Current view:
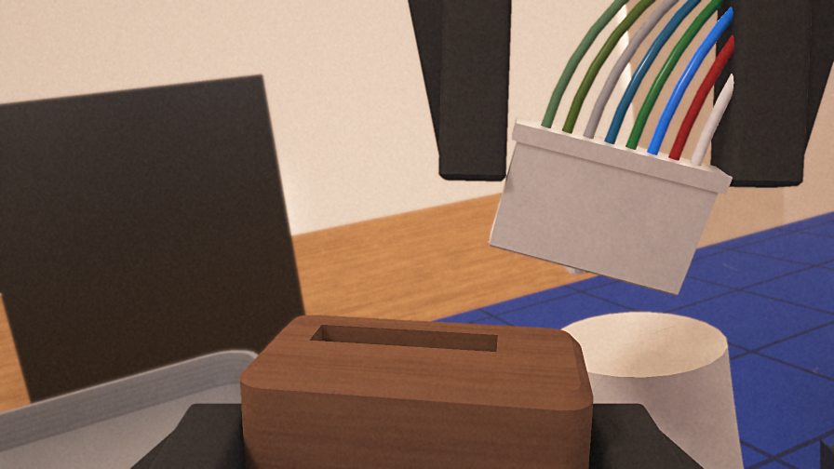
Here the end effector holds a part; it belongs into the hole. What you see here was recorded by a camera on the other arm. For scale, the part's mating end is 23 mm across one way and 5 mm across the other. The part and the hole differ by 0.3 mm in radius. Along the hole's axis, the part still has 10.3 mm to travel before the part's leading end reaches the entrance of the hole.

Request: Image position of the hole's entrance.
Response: (404, 337)

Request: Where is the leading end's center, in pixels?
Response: (579, 264)

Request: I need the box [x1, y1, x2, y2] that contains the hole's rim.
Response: [309, 324, 497, 351]

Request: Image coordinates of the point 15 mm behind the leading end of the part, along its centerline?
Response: (619, 147)

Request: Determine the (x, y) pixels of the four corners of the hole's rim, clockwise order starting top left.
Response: (321, 324), (497, 334), (496, 351), (309, 340)

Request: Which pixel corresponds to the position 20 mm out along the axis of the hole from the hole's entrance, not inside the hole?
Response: (404, 183)

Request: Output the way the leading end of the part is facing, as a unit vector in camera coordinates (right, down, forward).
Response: [-0.22, 0.92, 0.33]

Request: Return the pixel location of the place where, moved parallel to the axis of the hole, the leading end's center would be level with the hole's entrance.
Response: (575, 342)

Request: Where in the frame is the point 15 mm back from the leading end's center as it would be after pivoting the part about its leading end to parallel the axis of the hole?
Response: (587, 141)

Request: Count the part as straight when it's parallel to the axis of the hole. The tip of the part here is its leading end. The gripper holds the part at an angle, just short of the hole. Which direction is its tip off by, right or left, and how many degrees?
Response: Left, 13 degrees

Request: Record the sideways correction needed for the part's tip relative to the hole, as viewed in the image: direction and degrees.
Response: Right, 13°

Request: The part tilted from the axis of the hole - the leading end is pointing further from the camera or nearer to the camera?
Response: further

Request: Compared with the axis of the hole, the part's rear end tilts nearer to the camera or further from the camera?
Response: nearer

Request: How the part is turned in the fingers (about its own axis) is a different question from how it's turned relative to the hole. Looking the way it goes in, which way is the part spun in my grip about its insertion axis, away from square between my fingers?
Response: Clockwise
